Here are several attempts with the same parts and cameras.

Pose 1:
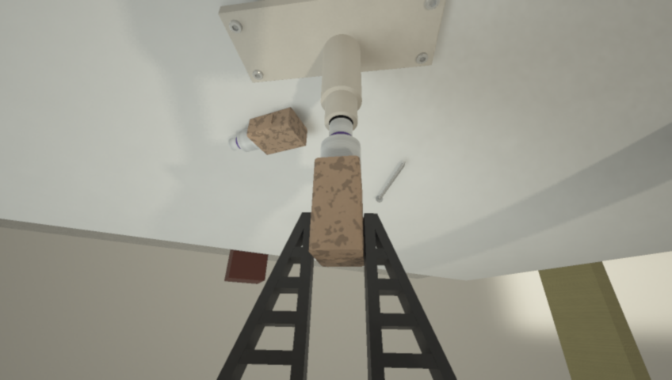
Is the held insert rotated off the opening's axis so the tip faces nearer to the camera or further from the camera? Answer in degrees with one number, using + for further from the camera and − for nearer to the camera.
0.0
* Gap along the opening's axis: 1.1 mm

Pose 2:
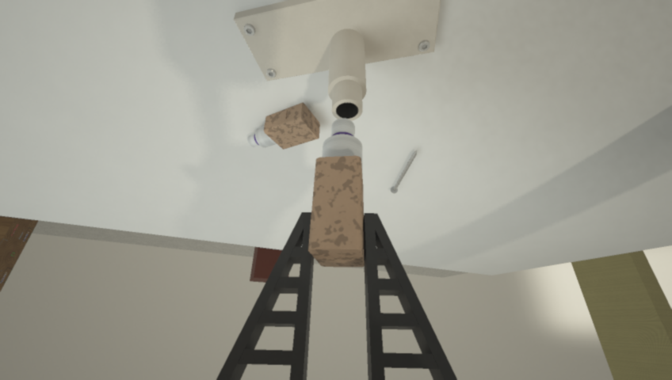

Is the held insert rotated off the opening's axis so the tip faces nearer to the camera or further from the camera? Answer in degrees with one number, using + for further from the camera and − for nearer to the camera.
+0.3
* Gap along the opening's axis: 12.1 mm
